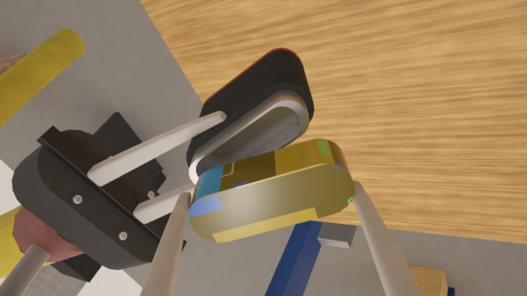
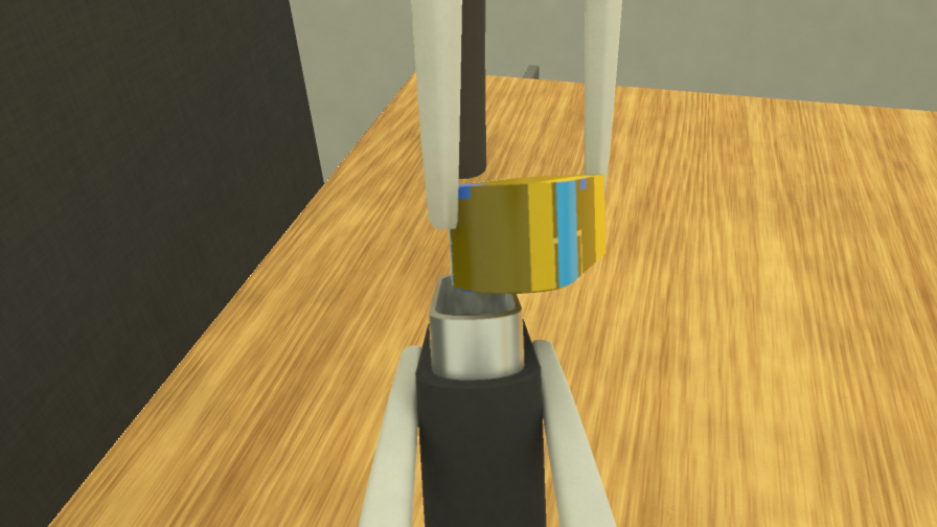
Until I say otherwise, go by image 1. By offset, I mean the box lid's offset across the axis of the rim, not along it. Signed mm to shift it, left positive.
9 mm

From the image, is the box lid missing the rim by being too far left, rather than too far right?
No

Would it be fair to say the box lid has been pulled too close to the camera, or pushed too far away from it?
pushed

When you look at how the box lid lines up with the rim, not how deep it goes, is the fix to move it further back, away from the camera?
No

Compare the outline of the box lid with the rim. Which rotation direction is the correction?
Counterclockwise

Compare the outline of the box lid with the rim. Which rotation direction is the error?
Clockwise

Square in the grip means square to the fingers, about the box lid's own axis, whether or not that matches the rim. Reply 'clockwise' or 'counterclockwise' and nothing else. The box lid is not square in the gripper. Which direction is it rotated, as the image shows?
counterclockwise

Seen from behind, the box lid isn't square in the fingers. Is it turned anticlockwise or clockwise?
anticlockwise
